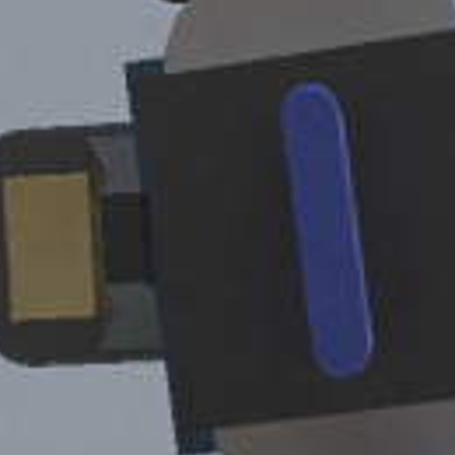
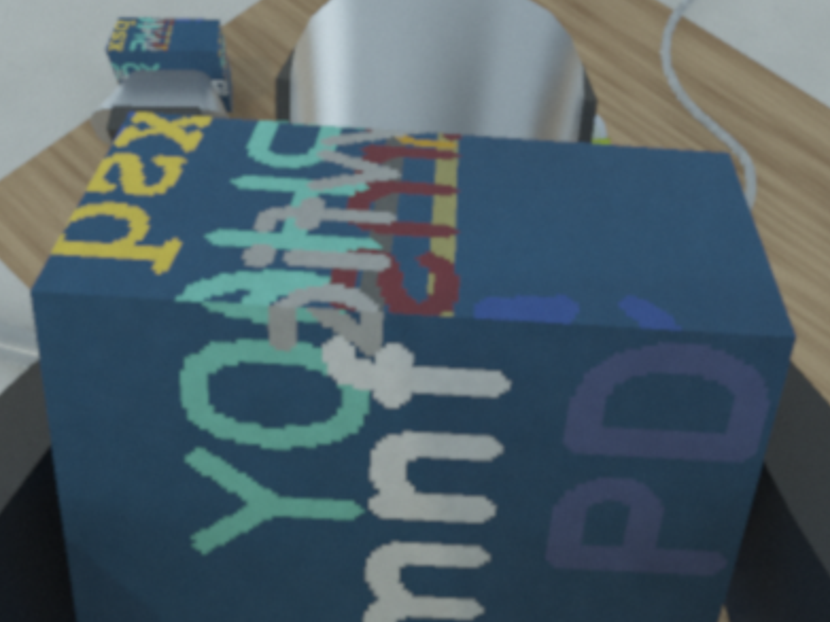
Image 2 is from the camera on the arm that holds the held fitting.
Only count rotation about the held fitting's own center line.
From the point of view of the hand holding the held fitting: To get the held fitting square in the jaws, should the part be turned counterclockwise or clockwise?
Counterclockwise
